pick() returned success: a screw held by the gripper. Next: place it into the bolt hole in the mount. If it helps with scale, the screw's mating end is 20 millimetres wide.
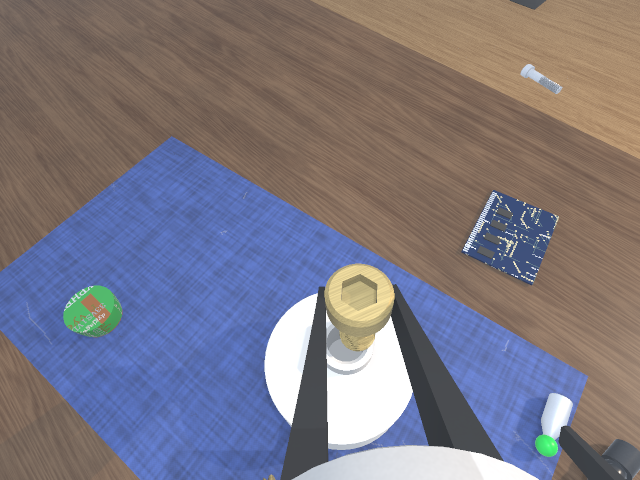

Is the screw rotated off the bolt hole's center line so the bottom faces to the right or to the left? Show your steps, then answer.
Bottom at (357, 334)
50 mm back along its center line: (359, 295)
If it were straight, that would be at (362, 298)
The difference has a component of 3.4 px to the left
At about 2.25 px/mm, that's 3.4 / 2.25 = 1.5 mm
Its rear end leans asin(1.5 / 50) = 2° that way, so its bottom points to the right
=> right
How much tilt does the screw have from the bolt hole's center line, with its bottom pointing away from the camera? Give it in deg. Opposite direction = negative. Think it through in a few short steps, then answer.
Bottom at (357, 334)
50 mm back along its center line: (359, 295)
If it were straight, that would be at (362, 298)
The difference has a component of 1.9 px further from the camera
At about 2.06 px/mm, that's 1.9 / 2.06 = 0.9 mm
Its rear end leans asin(0.9 / 50) = 1° that way, so its bottom points nearer to the camera
=> -1
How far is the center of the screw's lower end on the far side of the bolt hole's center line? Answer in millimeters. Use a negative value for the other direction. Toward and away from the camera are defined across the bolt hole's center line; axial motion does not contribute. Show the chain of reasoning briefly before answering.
Bottom at (357, 334), bolt hole at (345, 341)
Gap along the axis ≈ 0.5 mm
Pushed straight in, it lands at (357, 334)
Its miss has a component of 7.9 px further from the camera
Scale that way ≈ 1.77 px/mm
Offset = 7.9 / 1.77 = 4.5 mm
=> 4.5
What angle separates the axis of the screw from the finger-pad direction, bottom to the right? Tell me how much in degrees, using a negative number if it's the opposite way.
2
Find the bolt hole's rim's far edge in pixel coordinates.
(347, 322)
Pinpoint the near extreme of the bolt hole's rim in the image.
(343, 360)
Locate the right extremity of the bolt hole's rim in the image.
(365, 343)
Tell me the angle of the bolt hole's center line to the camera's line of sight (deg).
17
